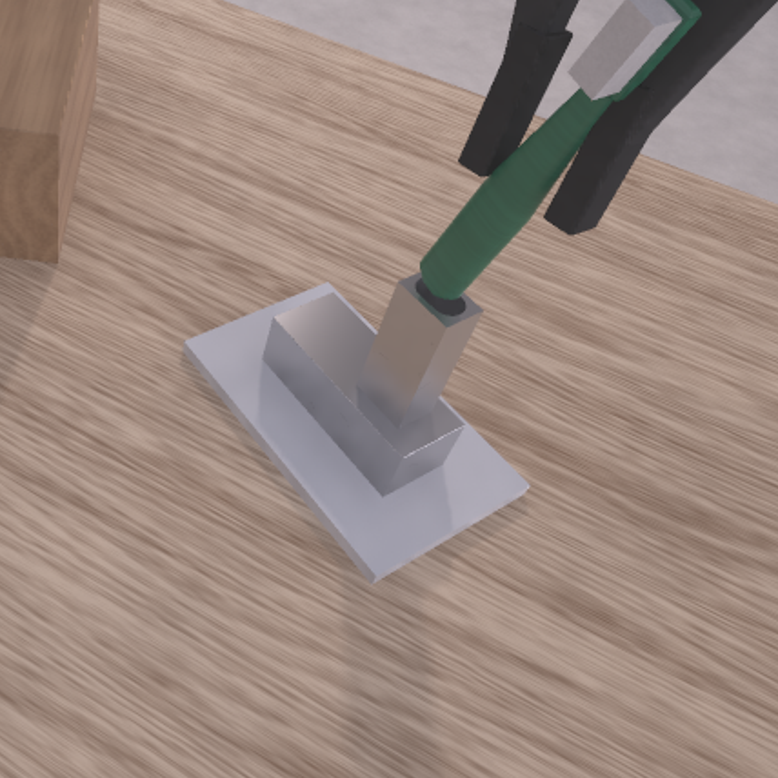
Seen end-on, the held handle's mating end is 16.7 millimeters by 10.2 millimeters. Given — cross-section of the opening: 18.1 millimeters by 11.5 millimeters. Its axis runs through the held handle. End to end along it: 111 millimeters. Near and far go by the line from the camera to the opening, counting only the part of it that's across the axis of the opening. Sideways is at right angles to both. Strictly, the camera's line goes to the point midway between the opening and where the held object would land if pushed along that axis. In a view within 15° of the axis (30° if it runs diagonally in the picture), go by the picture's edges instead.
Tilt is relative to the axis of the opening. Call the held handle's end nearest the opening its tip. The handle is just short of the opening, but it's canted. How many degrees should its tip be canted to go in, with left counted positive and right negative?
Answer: -11°
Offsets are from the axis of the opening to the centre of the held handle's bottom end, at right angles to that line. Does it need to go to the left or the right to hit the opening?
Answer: right
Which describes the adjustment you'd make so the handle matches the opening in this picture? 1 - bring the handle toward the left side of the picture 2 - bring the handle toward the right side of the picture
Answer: 2
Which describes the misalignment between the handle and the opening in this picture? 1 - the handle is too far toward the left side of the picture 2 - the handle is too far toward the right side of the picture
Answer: 1
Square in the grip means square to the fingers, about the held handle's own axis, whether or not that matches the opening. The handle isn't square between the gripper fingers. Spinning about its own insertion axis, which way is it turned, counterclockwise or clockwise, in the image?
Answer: clockwise
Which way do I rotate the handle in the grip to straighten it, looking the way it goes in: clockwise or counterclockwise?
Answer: counterclockwise
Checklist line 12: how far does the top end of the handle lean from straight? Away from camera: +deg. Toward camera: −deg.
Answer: -7°
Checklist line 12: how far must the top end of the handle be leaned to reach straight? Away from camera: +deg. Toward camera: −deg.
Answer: 7°
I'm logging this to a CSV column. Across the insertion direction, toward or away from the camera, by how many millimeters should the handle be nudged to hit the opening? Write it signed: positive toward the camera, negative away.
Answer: 1
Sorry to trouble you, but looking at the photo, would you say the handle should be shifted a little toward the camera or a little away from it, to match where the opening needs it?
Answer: toward
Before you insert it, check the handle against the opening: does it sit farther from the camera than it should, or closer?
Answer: Farther
